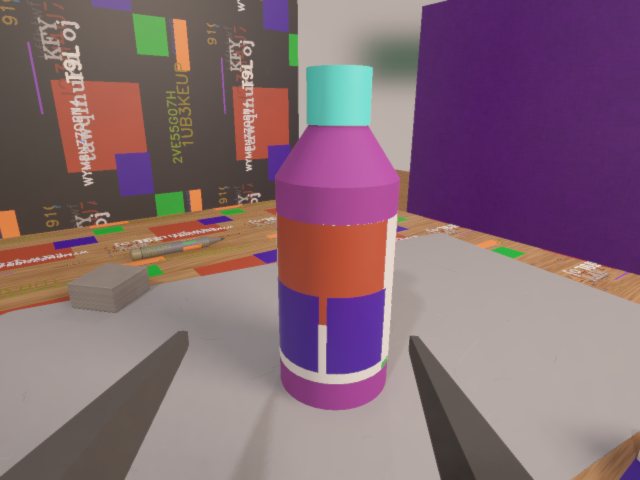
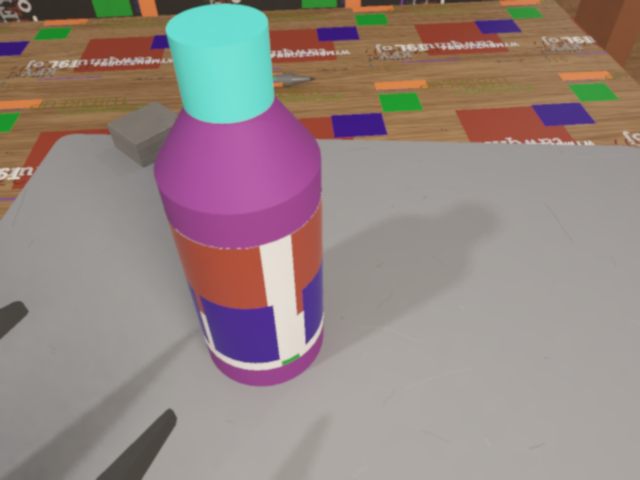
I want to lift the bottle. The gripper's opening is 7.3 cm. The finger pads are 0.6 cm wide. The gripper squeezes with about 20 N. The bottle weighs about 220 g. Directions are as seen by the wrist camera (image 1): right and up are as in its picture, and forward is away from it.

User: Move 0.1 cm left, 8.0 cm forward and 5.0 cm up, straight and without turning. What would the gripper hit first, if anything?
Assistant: The bottle
